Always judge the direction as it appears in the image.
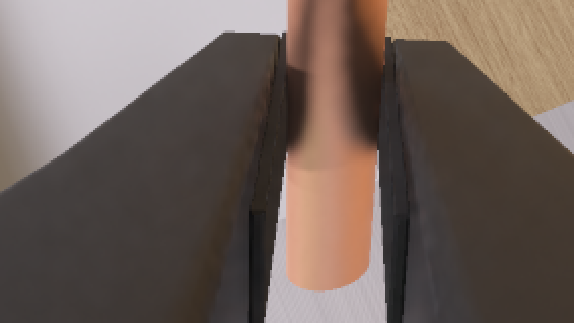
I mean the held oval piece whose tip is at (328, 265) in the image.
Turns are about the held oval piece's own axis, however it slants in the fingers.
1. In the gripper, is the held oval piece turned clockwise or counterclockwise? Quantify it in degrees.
25° counterclockwise
